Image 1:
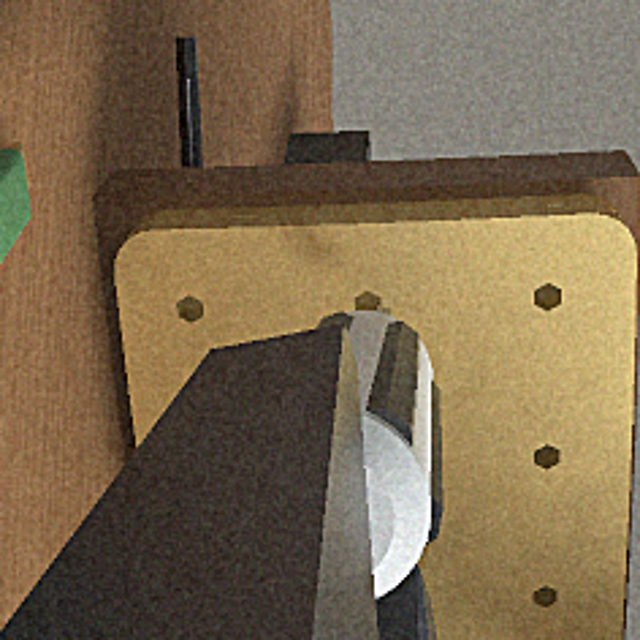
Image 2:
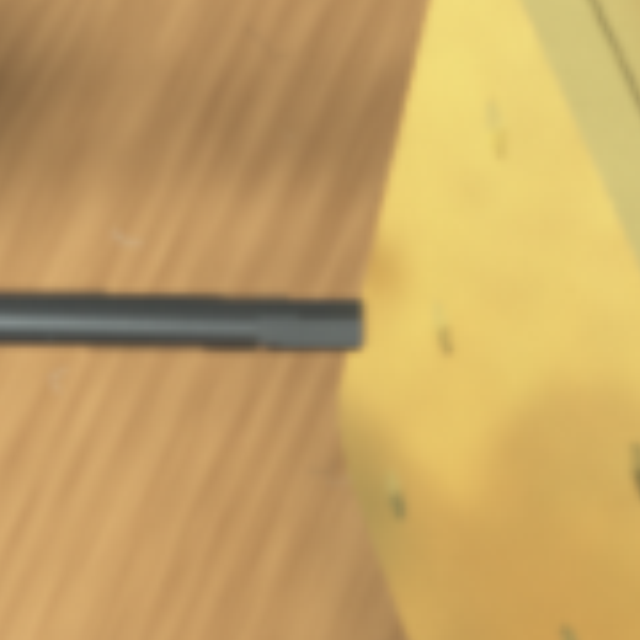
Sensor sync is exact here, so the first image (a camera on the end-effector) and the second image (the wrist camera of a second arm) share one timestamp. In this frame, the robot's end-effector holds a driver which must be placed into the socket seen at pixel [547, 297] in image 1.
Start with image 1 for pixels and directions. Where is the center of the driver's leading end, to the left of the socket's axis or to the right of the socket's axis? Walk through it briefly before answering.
Tip at (381, 319), socket at (547, 297)
Gap along the axis ≈ 8.0 mm
Pushed straight in, it lands at (382, 301)
Its miss has a component of 165.5 px left
Scale that way ≈ 5.41 px/mm
Offset = 165.5 / 5.41 = 30.6 mm
So: Left
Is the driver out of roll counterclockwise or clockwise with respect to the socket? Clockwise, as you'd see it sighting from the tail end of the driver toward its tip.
Counterclockwise
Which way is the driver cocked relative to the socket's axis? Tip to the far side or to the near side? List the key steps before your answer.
Tip at (381, 319)
50 mm back along its center line: (366, 369)
If it were straight, that would be at (374, 457)
The difference has a component of 83.0 px to the near side
At about 6.27 px/mm, that's 83.0 / 6.27 = 13.2 mm
Its tail end leans asin(13.2 / 50) = 15° that way, so its tip points to the far side
So: Far side
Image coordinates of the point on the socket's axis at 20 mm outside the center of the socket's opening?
(560, 341)
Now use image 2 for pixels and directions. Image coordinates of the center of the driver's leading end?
(363, 326)
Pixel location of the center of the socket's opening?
(496, 129)
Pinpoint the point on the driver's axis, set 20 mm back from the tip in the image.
(148, 321)
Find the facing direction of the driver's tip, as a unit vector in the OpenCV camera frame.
[1.00, 0.02, -0.02]
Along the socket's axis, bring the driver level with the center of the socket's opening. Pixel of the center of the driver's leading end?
(443, 308)
